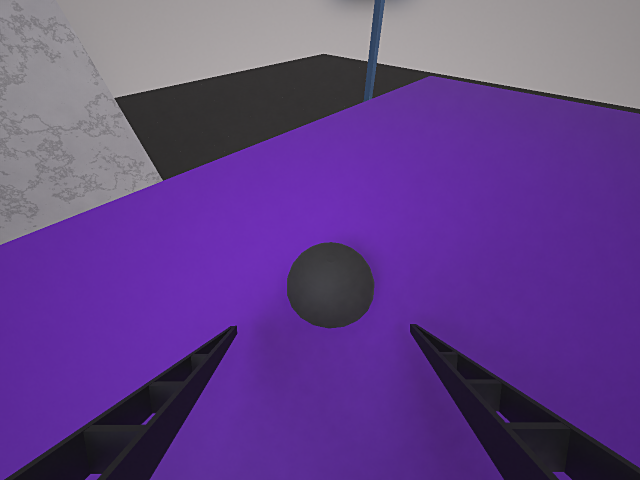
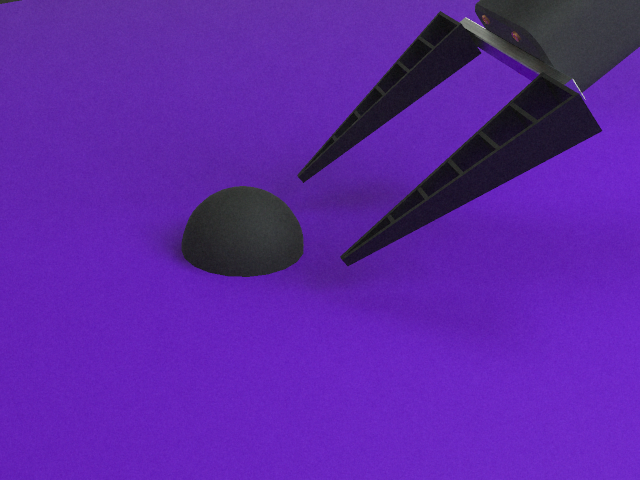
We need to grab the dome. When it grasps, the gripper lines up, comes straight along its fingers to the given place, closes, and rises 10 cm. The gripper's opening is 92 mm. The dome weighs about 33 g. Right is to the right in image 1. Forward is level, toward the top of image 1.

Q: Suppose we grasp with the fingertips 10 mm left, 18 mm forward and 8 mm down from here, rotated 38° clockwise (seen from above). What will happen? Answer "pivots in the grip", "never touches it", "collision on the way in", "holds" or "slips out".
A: slips out
